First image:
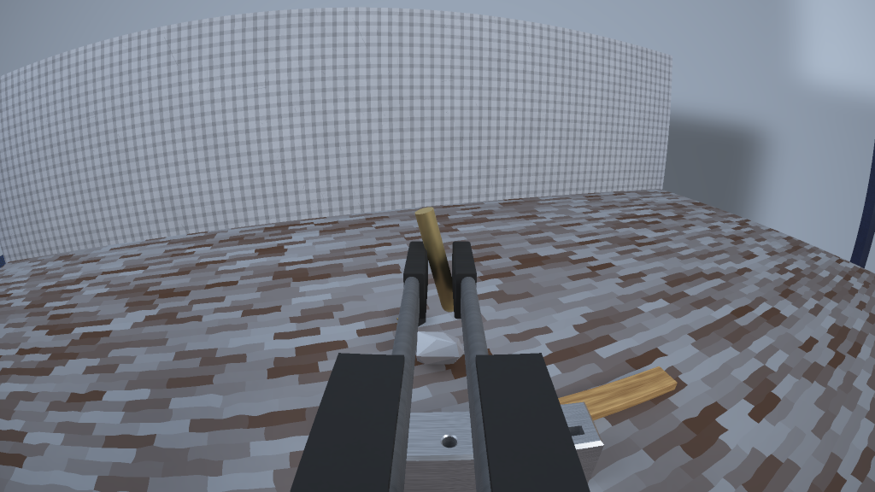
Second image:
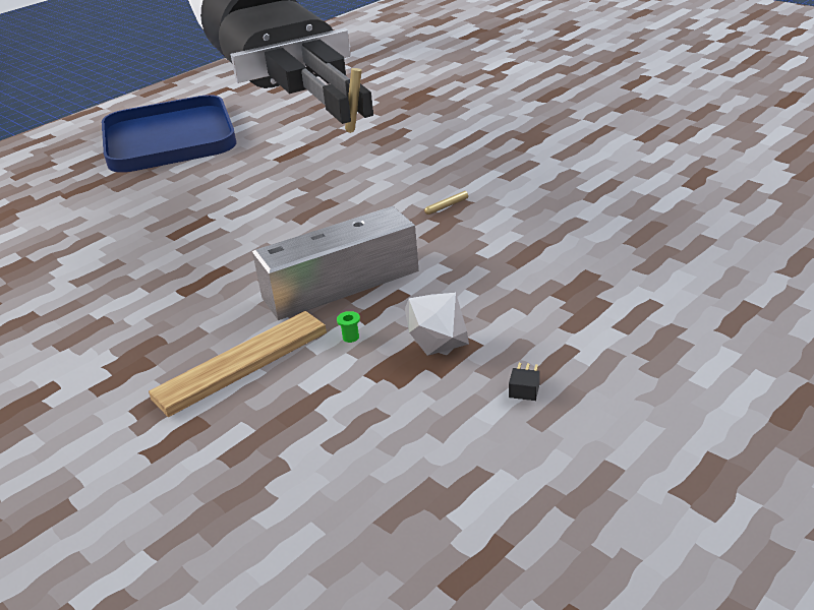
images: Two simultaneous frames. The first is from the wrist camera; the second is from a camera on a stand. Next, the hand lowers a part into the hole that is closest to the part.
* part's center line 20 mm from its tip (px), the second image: (352, 103)
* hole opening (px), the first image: (449, 441)
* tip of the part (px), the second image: (349, 132)

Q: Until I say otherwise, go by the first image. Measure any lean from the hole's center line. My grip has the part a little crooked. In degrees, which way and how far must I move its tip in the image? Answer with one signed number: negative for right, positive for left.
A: 14°

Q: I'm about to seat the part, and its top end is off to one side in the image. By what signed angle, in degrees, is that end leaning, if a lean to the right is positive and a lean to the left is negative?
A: -14°
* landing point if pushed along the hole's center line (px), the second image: (361, 226)
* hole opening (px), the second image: (358, 223)
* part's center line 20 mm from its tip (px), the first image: (439, 265)

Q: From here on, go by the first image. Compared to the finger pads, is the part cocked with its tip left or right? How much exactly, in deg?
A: 14° right
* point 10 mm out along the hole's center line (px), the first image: (449, 427)
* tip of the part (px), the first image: (451, 310)
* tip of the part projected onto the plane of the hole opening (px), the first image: (449, 433)
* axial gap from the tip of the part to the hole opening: 72.0 mm

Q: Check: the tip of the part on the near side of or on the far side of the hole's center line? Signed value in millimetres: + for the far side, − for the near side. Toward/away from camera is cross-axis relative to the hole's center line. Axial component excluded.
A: 5.3
